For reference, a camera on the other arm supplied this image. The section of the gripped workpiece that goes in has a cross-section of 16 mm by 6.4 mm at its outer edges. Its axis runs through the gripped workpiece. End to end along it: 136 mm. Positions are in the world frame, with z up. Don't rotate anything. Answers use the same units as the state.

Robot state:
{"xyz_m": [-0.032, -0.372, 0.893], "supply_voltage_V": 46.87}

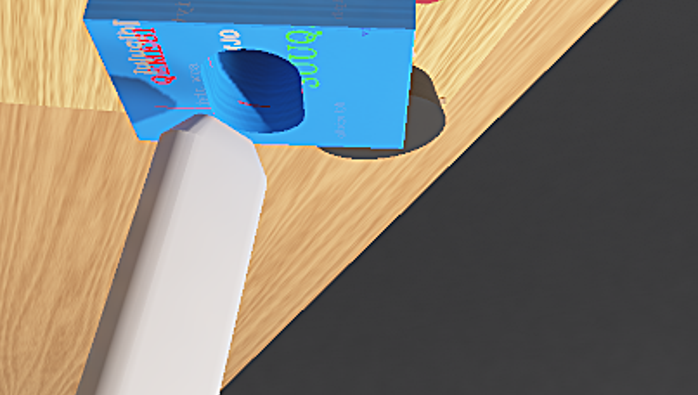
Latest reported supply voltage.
46.87 V
